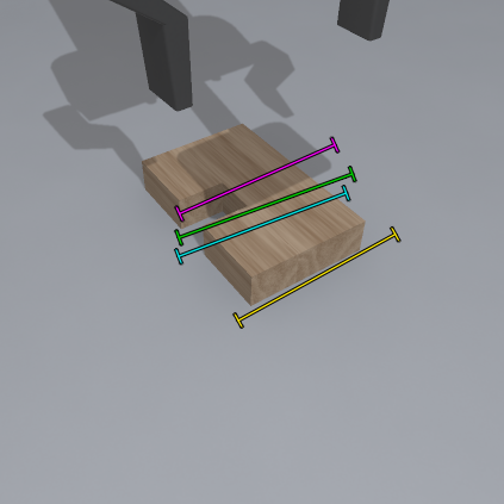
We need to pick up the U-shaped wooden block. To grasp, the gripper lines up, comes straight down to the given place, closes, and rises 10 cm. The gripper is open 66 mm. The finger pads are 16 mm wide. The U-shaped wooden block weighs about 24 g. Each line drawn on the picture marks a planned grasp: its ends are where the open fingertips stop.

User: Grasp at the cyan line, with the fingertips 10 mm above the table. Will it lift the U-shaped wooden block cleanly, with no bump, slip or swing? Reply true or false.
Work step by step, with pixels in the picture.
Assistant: Open fingertips: [178, 256] and [346, 193]
Way in: clear.
The fingers overlap it by 4 mm from their tips.
Width at the pads: 45 mm
Once gripped, the pads press on it head-on.
Weight: about 24 g
Center of mass: [249, 202], 15 mm horizontally from the middle of where it's gripped
The pads can hold that.
Answer: true
